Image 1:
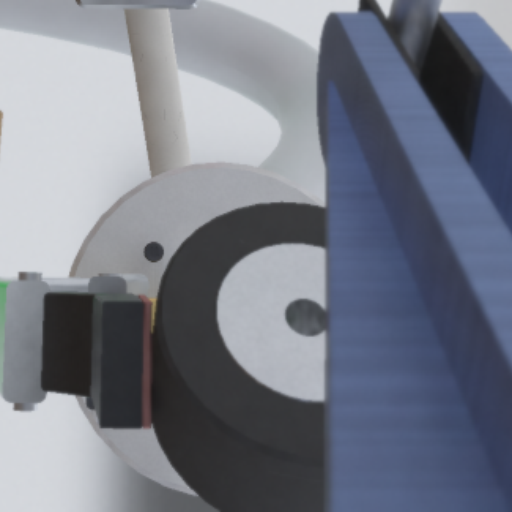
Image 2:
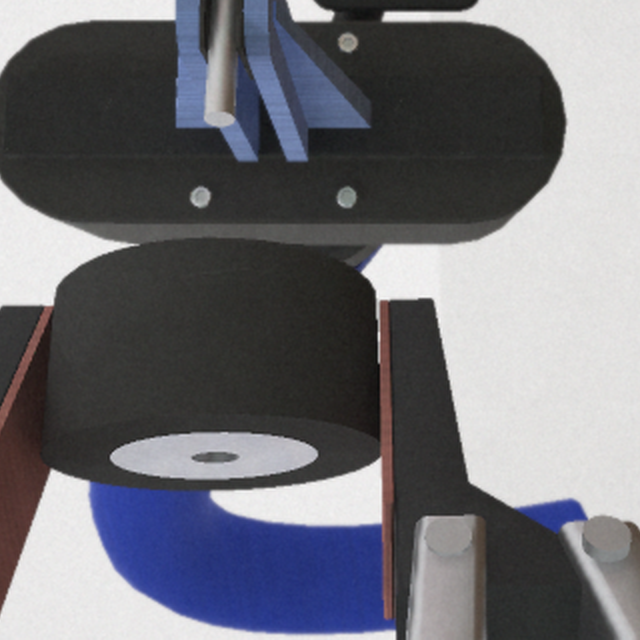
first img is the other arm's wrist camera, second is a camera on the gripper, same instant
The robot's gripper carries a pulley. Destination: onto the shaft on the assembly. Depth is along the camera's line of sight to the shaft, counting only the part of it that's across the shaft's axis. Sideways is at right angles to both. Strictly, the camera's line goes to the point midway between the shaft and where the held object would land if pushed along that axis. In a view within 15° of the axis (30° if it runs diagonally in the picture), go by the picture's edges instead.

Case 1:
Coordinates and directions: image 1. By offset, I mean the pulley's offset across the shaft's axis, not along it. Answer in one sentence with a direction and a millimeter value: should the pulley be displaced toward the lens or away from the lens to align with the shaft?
It should be displaced 3 mm toward the lens.

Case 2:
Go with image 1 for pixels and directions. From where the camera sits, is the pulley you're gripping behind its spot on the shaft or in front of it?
Behind

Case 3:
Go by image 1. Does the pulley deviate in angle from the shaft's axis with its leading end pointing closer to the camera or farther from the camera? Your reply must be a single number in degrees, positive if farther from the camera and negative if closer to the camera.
2

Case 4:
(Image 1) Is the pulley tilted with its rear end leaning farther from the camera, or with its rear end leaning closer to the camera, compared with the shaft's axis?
closer

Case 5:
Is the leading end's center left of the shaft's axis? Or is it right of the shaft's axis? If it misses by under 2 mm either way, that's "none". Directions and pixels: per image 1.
left

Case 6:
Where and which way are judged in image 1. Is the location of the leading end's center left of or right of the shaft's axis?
left
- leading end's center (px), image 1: [306, 317]
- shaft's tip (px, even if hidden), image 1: [359, 205]
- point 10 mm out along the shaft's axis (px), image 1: [346, 255]
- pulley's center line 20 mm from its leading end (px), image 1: [284, 390]
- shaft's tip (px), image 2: [219, 119]
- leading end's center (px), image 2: [218, 297]
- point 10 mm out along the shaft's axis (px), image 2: [215, 179]
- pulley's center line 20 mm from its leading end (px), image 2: [215, 447]
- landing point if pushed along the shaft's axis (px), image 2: [229, 107]
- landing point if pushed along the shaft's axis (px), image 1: [340, 182]

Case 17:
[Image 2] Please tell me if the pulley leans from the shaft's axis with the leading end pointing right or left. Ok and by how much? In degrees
left, 2°

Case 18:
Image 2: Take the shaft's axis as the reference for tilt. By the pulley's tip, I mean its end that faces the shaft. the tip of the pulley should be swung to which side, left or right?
right
